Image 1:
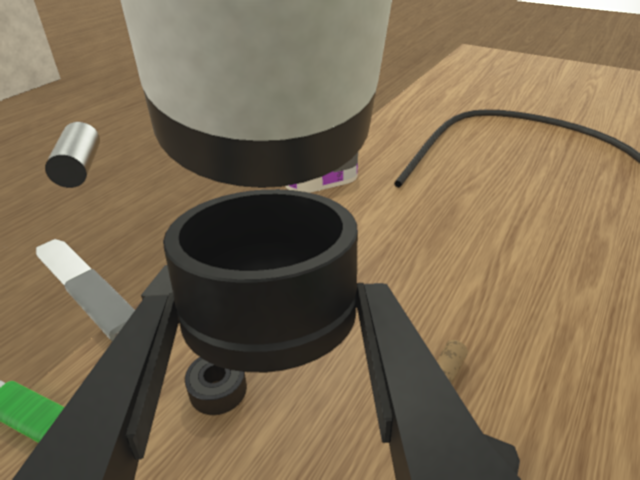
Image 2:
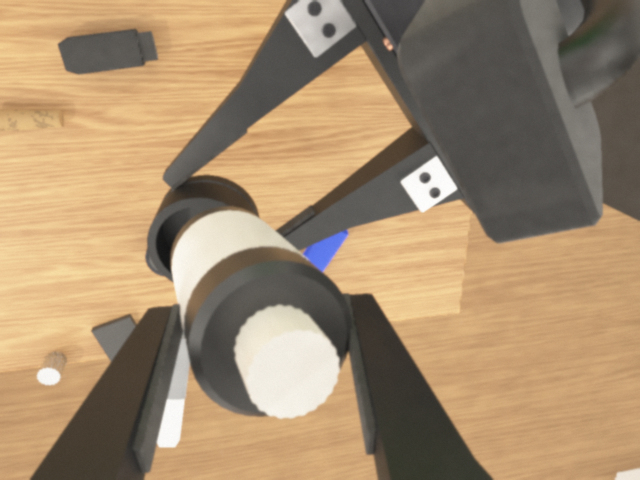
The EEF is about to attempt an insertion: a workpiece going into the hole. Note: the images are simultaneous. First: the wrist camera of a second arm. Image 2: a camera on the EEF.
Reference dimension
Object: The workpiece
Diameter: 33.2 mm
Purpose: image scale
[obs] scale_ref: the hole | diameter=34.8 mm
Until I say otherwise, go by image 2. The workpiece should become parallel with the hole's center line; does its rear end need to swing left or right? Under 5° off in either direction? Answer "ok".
left

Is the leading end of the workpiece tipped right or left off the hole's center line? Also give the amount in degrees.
left, 10.2°

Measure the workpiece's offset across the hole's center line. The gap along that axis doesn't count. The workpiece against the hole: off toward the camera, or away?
toward the camera

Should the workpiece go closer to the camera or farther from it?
Farther

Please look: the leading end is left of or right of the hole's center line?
right

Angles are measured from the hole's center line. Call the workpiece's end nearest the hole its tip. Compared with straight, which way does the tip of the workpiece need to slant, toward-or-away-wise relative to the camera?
Toward the camera

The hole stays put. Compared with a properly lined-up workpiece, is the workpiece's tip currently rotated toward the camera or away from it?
The tip is rotated 19.3° away from the camera.

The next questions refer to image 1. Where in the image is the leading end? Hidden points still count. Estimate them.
(263, 122)

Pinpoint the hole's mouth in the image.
(261, 226)

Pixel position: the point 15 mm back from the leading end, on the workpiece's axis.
(260, 31)

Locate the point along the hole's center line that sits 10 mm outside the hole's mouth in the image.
(257, 183)

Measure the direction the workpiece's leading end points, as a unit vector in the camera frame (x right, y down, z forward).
[-0.06, 0.63, 0.77]

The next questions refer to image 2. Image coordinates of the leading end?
(224, 256)

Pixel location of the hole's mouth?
(203, 247)

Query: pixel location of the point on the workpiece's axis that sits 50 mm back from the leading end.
(258, 314)

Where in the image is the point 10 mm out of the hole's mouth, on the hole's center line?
(199, 262)

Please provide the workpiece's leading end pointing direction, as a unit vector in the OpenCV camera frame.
[-0.33, -0.23, 0.92]

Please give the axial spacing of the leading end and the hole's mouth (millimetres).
27 mm

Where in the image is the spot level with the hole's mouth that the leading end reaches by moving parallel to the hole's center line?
(231, 217)

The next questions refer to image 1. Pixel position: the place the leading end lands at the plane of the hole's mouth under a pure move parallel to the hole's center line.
(275, 268)

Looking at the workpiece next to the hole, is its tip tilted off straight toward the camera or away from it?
Its tip is tilted off away from the camera.
